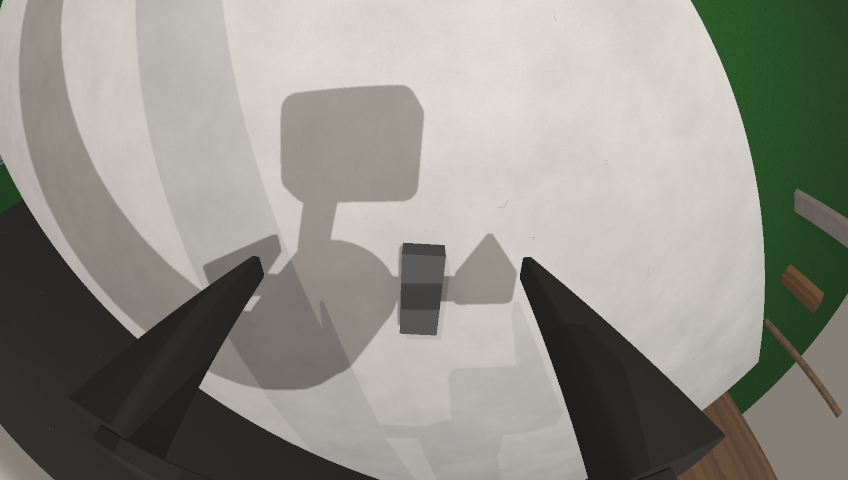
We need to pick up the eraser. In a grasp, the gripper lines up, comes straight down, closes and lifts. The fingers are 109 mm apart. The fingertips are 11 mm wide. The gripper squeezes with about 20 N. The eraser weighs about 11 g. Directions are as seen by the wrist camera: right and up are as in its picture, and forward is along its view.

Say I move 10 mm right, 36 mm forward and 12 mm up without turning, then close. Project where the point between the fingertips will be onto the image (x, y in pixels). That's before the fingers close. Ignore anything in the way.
(414, 238)

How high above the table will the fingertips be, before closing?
5 mm

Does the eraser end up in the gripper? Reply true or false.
false
